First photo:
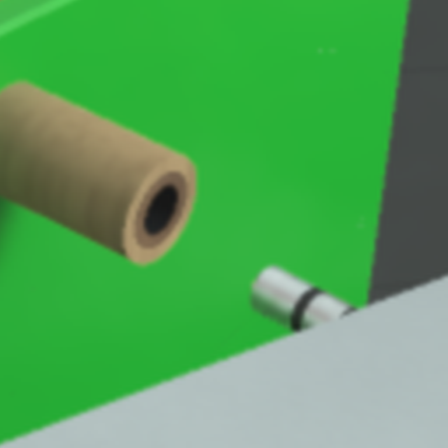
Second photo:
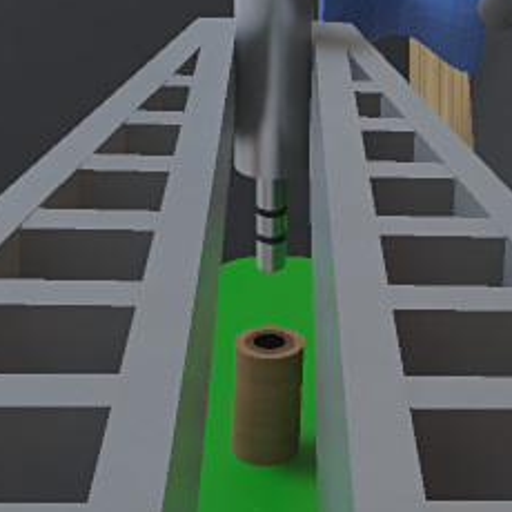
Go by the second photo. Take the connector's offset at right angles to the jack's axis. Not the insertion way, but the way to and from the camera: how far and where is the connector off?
3.2 mm too close to the camera
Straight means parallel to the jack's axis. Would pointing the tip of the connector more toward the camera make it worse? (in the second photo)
No
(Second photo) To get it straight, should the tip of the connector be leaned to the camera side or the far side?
Lean it 5° to the camera side.
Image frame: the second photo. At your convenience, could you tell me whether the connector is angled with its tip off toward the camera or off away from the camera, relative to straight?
Away
